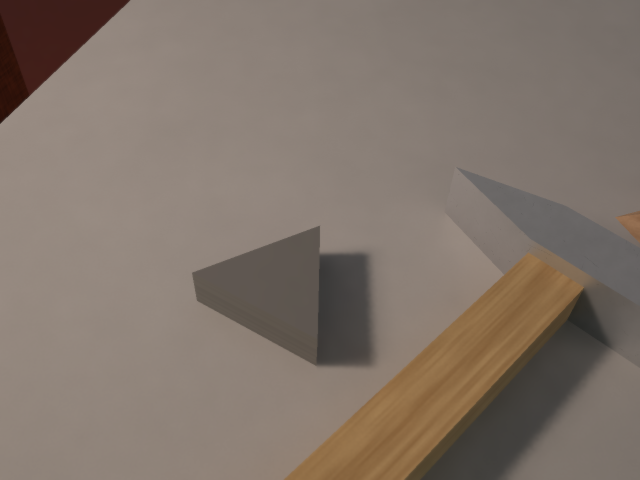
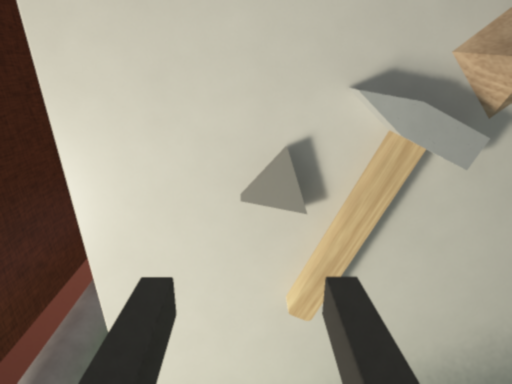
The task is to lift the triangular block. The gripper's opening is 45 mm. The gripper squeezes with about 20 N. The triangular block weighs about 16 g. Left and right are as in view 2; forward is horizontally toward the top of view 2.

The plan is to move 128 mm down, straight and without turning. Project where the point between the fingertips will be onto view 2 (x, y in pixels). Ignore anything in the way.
[249, 171]

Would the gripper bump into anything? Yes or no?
No

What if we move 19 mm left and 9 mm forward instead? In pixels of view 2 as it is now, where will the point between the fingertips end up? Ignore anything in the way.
[184, 270]

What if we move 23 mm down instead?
[249, 256]

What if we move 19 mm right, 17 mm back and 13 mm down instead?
[303, 313]

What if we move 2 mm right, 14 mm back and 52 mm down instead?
[254, 249]
